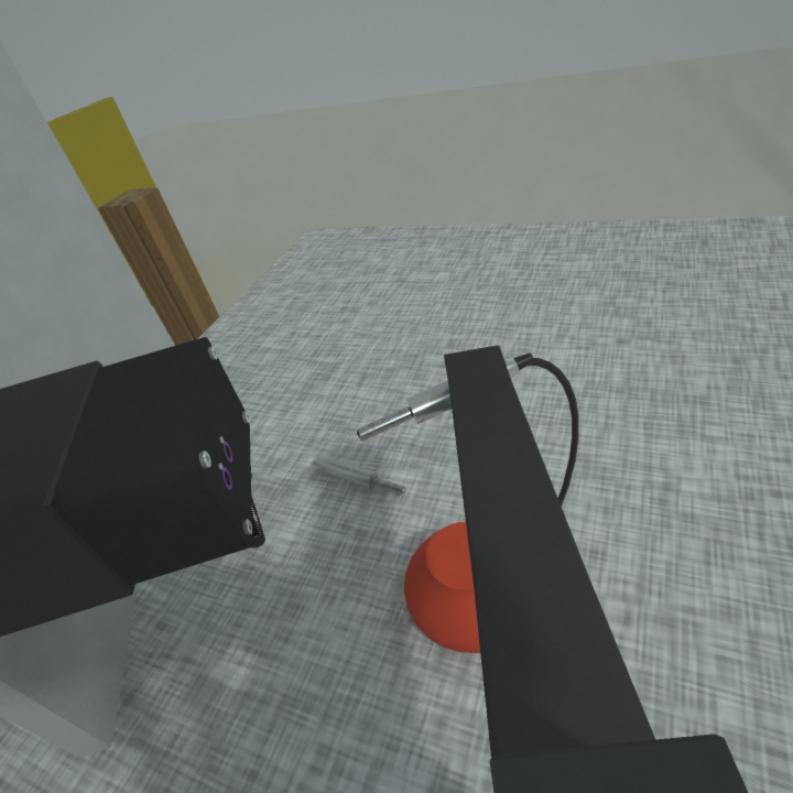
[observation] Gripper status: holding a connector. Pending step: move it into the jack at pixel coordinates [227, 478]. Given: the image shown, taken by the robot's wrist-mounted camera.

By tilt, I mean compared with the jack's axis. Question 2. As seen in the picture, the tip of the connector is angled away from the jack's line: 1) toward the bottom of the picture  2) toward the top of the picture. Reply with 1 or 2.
1

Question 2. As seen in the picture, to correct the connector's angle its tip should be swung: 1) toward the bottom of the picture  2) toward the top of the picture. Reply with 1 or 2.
2

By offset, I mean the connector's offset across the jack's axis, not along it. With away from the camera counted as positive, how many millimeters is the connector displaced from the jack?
11 mm

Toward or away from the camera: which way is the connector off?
Away from the camera

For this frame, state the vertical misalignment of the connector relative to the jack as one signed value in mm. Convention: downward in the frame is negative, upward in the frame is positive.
+1 mm
